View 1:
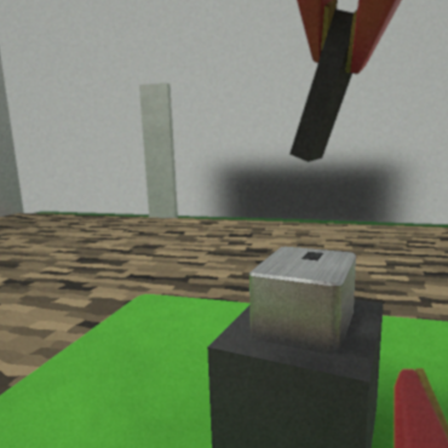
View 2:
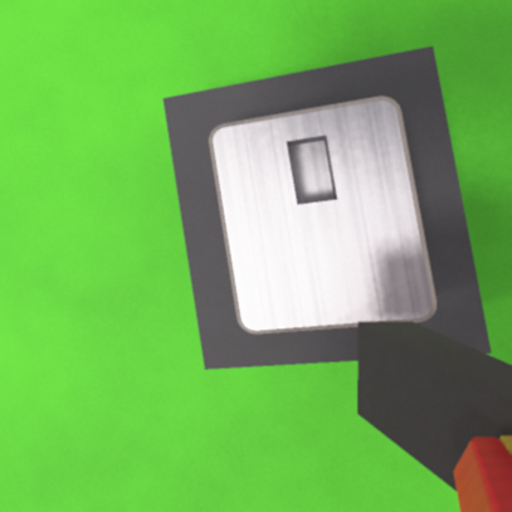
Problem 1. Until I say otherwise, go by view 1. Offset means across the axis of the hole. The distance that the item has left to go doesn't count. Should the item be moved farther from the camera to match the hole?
Yes
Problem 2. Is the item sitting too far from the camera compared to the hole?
No
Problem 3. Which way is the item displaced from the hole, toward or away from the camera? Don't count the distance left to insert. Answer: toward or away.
toward
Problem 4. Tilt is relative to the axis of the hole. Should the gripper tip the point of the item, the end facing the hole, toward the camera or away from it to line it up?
Toward the camera
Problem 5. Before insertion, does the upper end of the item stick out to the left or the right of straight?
right
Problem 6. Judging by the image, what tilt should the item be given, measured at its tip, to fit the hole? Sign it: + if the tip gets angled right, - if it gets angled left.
18°
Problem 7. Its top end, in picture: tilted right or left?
right
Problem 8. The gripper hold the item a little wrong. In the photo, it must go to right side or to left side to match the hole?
Right side
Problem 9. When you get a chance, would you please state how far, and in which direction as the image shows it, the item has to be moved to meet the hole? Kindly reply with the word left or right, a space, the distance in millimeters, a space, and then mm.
right 3.2 mm
